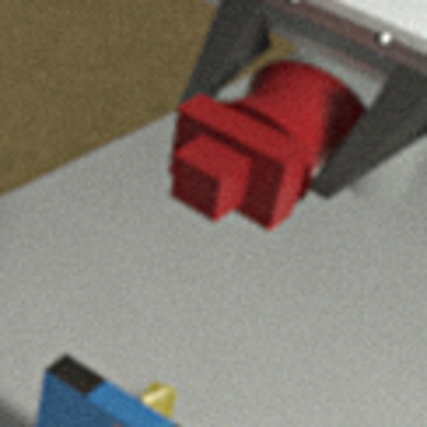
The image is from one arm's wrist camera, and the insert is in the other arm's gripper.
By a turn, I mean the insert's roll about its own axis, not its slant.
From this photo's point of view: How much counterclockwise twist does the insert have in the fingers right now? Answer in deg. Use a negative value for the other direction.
4
